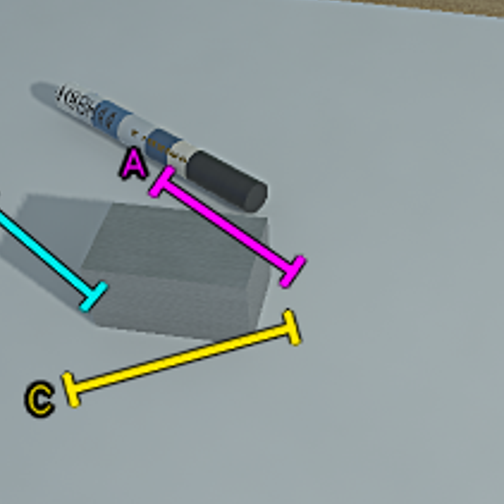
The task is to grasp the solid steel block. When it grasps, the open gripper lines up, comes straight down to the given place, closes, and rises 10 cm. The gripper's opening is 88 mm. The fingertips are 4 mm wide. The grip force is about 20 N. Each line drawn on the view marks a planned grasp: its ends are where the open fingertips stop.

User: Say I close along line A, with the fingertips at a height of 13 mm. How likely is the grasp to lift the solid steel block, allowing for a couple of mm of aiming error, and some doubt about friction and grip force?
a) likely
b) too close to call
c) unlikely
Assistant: c
